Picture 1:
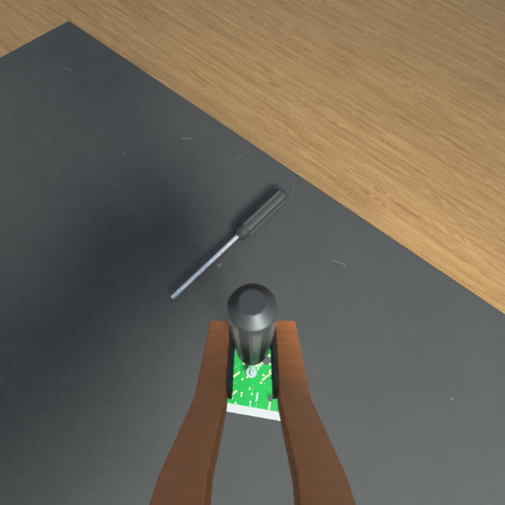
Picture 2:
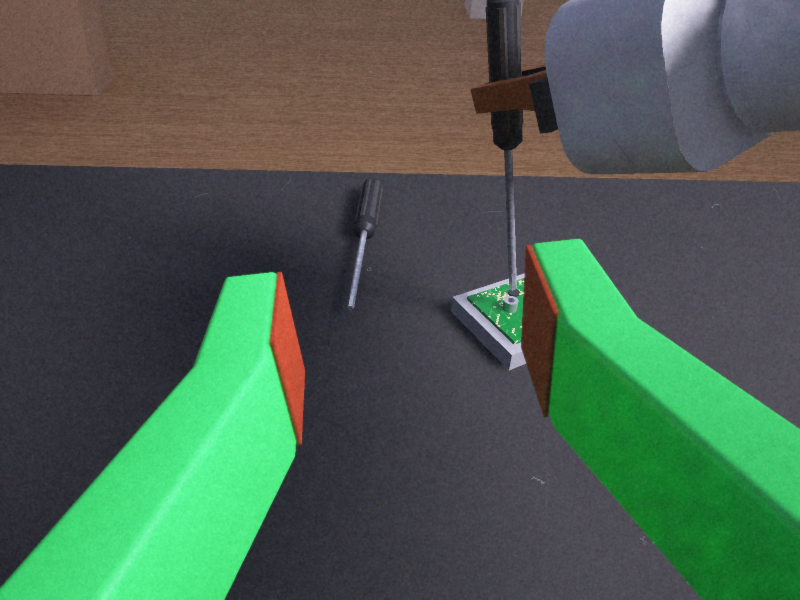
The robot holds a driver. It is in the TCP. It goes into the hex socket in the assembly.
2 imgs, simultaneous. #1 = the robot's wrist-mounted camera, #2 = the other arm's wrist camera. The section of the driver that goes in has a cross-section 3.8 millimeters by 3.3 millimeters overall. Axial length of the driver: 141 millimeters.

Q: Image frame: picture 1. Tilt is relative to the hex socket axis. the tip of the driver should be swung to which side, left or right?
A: left
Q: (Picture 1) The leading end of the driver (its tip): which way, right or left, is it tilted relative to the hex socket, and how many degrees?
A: Right, 5.1°
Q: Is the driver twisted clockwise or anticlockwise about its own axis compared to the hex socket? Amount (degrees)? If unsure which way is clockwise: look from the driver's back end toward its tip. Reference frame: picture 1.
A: Unclear from this view: probably between 23.0 degrees clockwise and 18.0 degrees anticlockwise. I'd look again from closer, or from another side.
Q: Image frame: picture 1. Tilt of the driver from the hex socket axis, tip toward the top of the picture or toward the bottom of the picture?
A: Down
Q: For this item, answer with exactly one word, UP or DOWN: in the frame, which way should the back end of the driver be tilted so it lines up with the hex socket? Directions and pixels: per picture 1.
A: DOWN
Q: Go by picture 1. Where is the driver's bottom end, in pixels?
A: (252, 372)
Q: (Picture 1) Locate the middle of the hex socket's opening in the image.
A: (251, 372)
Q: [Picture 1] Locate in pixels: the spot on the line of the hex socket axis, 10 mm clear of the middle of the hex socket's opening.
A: (252, 372)
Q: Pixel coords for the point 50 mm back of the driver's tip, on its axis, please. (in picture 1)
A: (252, 360)
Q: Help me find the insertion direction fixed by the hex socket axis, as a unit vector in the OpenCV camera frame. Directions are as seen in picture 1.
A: [-0.09, 0.36, 0.93]
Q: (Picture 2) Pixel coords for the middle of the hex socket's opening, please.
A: (511, 300)
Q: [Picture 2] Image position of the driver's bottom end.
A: (513, 288)
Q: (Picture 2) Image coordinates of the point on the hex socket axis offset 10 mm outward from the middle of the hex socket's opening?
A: (514, 284)
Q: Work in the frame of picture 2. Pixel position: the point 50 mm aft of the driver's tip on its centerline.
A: (509, 199)
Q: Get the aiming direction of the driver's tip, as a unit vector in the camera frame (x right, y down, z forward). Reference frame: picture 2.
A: [0.12, 0.82, 0.55]
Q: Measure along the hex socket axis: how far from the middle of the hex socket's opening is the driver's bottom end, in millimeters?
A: 7 mm
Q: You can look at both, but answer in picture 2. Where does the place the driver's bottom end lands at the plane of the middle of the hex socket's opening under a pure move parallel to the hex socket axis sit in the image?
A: (511, 299)
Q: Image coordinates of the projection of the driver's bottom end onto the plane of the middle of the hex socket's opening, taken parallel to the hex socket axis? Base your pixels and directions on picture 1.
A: (251, 372)
